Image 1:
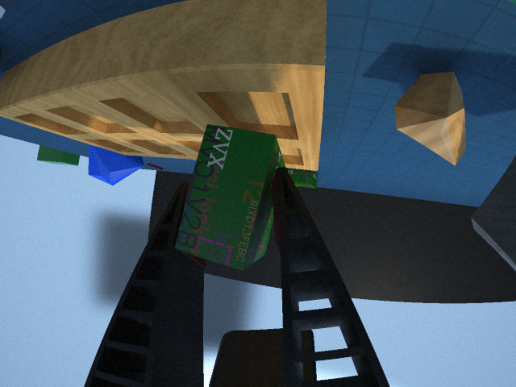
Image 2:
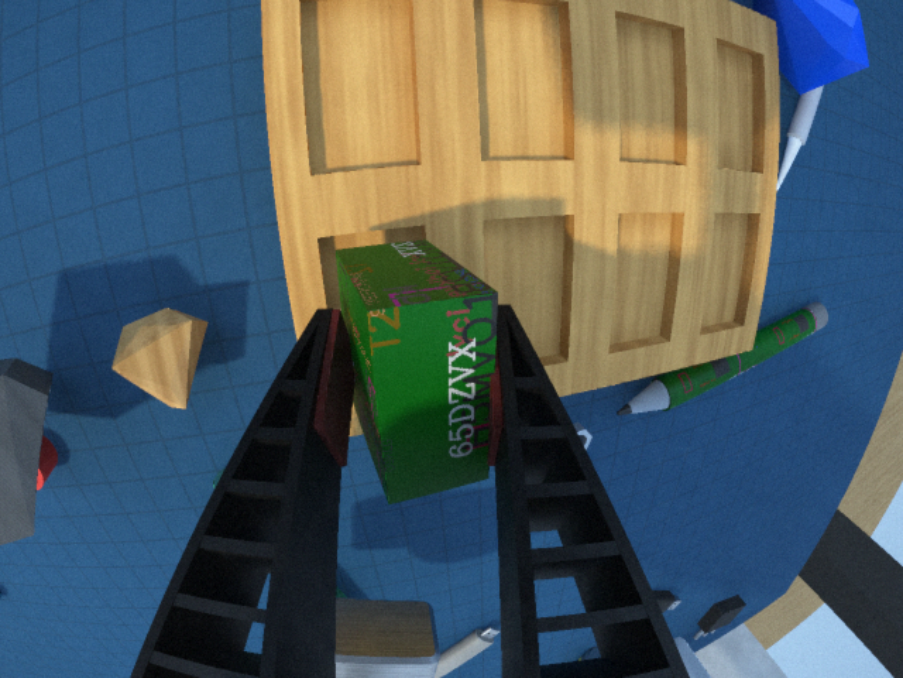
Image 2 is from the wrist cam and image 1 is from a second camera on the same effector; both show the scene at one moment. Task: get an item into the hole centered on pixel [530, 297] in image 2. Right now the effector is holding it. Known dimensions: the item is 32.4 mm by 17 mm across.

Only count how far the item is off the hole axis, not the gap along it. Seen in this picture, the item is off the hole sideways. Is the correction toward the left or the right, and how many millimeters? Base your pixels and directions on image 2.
Toward the right, 34.5 mm
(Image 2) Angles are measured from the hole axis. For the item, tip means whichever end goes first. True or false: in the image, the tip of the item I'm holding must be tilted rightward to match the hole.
True
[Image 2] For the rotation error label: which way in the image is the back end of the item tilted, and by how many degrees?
Right, 6°
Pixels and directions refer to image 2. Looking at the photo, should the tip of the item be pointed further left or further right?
It should be pointed further right.
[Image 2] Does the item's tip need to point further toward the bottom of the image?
Yes
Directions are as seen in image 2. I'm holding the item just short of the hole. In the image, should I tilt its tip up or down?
Down
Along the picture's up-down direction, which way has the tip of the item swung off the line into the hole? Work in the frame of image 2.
Upward
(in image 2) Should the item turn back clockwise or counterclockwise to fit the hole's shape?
counterclockwise
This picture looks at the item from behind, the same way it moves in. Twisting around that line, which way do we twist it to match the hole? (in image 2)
Counterclockwise.
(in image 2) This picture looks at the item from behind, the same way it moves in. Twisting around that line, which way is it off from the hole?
Clockwise.
